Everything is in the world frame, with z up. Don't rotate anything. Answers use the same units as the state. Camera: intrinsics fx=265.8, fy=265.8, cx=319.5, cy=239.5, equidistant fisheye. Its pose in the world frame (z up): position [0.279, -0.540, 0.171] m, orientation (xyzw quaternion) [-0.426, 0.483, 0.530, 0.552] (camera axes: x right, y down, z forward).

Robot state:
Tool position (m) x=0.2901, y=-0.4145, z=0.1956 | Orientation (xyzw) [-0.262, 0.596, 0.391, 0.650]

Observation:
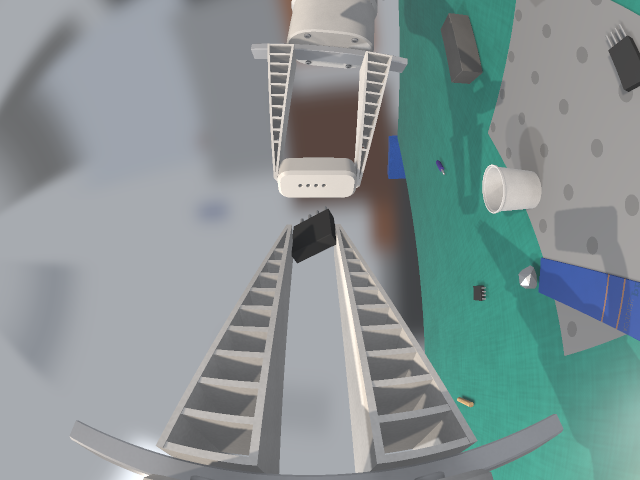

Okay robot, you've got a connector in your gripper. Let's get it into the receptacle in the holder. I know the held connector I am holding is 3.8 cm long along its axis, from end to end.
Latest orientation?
[-0.262, 0.596, 0.391, 0.650]
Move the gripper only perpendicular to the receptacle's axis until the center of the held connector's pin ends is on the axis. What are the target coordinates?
x=0.2891, y=-0.4131, z=0.1967
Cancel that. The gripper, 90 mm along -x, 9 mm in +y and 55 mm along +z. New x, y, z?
x=0.2001, y=-0.4055, z=0.2506
